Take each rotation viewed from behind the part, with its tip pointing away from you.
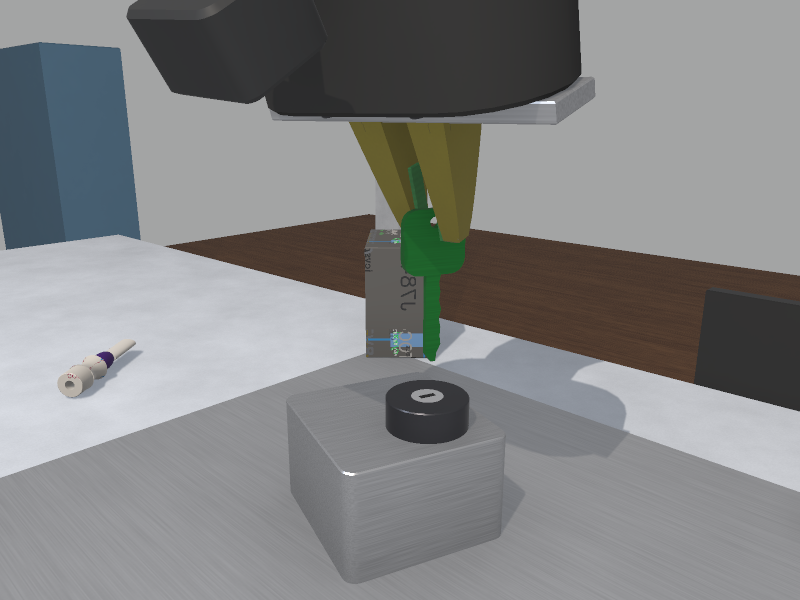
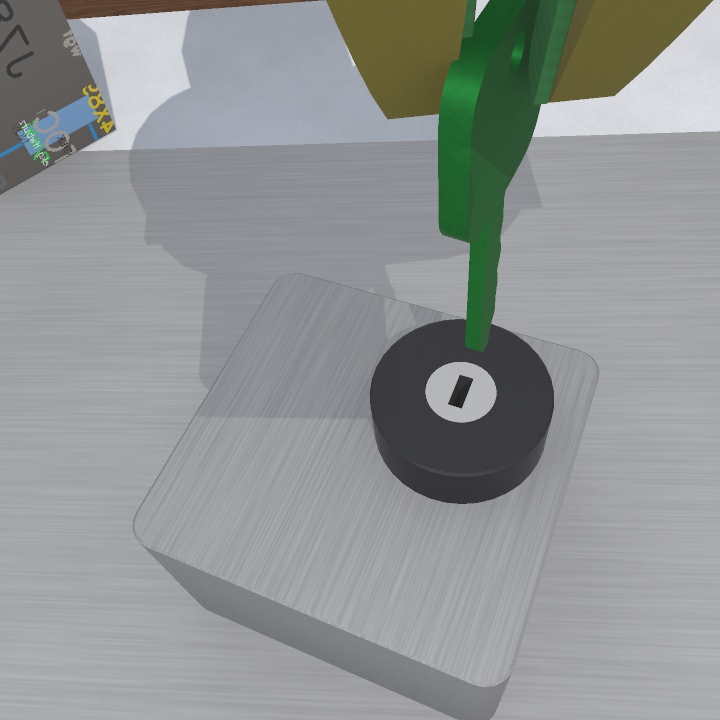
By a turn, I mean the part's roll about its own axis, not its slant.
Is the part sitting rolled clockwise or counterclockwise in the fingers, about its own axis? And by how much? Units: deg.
Clockwise, 30°

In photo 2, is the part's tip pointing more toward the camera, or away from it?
Away

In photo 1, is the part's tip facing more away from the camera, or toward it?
Away
